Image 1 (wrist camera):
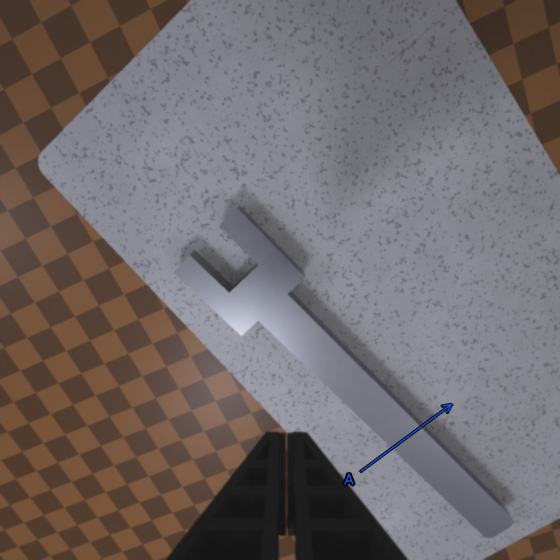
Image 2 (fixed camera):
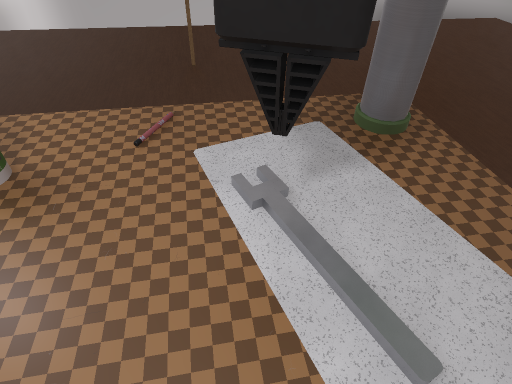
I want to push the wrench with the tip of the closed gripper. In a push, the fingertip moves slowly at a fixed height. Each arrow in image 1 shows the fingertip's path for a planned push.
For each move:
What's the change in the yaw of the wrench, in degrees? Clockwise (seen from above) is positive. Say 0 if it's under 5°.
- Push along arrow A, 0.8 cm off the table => -23
